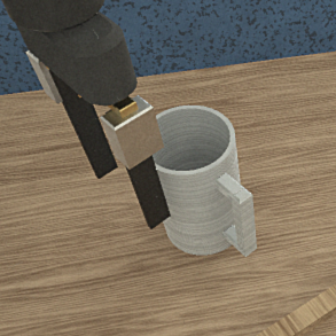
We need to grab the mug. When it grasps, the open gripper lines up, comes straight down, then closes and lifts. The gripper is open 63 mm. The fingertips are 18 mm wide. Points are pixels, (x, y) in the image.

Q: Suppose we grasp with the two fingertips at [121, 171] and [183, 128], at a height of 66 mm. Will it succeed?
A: No
